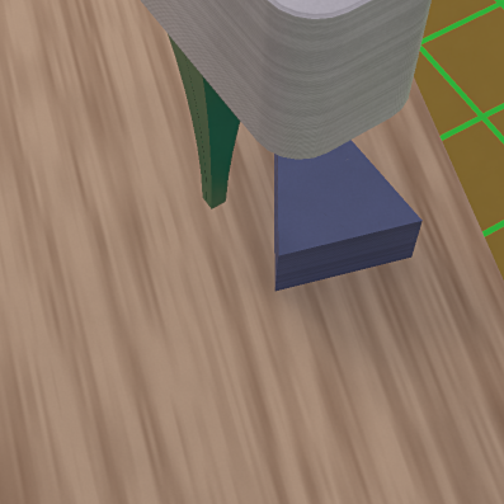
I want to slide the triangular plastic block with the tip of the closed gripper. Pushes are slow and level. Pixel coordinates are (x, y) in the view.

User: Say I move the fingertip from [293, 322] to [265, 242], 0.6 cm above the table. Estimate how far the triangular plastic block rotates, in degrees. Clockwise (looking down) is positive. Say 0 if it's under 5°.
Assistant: 23

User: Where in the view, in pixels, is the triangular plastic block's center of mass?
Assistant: [321, 192]

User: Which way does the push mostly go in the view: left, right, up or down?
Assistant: up
